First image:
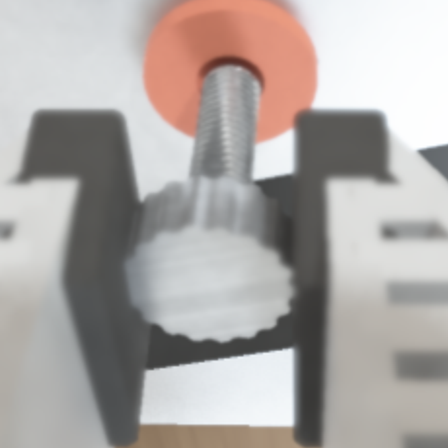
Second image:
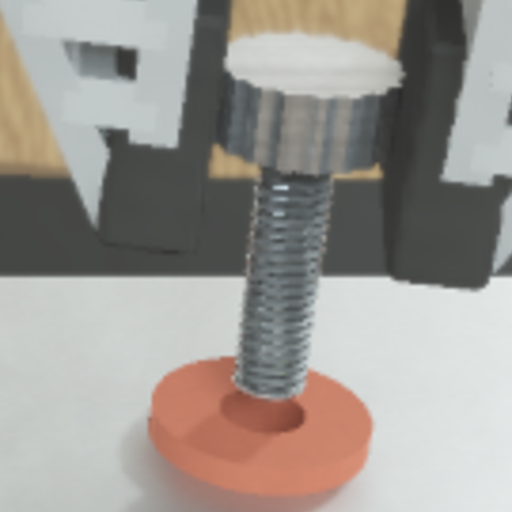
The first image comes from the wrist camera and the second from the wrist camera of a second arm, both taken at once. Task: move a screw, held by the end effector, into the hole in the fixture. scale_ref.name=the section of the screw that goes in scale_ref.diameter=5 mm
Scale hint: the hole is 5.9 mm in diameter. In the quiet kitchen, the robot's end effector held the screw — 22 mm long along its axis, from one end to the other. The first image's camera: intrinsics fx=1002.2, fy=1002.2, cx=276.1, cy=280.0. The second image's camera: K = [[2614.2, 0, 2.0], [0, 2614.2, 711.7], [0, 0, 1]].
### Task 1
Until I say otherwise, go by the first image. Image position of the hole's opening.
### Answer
(230, 82)
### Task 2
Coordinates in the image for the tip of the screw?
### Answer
(231, 89)
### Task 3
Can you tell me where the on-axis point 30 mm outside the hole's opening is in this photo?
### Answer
(212, 380)
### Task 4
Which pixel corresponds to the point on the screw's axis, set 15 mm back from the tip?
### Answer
(216, 215)
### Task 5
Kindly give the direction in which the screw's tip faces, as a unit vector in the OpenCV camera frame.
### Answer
[0.04, -0.75, 0.66]
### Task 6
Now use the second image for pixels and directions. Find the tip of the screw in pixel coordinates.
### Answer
(268, 385)
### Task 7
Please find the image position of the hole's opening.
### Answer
(262, 411)
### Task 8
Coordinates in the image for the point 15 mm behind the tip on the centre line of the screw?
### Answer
(296, 172)
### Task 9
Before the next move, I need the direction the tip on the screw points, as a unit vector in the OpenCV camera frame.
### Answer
[-0.06, 0.84, 0.54]
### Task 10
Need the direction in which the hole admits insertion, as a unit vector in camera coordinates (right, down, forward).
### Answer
[-0.09, 0.80, 0.59]
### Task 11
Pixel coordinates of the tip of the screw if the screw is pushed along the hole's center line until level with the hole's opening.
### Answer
(264, 406)
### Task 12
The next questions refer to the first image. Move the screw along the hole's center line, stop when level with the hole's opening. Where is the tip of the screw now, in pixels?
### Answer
(232, 76)
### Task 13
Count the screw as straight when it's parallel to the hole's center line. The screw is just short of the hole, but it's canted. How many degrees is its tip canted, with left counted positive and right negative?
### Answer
-2°
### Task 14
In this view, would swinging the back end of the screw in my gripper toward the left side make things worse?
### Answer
Yes
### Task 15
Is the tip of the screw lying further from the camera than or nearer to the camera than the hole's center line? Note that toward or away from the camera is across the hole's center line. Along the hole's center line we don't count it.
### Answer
Nearer
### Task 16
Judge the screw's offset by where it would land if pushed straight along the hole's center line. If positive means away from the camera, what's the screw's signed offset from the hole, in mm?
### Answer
-0.7 mm
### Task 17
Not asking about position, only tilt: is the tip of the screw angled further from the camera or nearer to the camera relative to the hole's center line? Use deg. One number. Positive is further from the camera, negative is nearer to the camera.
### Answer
3
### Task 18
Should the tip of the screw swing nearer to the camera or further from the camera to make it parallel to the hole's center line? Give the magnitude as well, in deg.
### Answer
3° nearer
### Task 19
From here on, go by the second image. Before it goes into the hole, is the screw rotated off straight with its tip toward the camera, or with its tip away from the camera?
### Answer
It's rotated with its tip toward the camera.
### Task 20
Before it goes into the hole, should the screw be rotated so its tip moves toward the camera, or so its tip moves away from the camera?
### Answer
It should be rotated so its tip moves away from the camera.
